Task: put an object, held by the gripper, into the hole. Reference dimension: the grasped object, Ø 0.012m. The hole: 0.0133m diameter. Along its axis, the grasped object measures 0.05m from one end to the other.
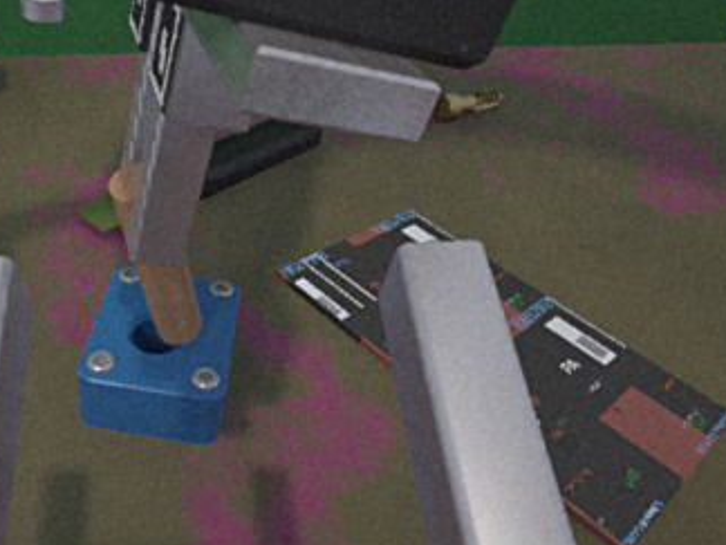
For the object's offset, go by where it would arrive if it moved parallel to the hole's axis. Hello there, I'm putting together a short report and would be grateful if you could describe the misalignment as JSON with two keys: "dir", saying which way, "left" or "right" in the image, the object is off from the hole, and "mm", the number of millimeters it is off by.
{"dir": "right", "mm": 5.9}
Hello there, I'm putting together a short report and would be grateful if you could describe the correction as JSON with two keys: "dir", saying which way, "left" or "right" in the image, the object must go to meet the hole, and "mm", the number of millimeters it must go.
{"dir": "left", "mm": 5.9}
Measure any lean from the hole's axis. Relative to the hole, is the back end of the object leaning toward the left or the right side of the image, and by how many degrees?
Toward the left side, 13 degrees
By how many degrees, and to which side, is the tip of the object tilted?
13° to the right
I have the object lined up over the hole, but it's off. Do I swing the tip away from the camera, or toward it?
Toward the camera.
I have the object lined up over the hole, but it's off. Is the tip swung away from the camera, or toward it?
Away from the camera.
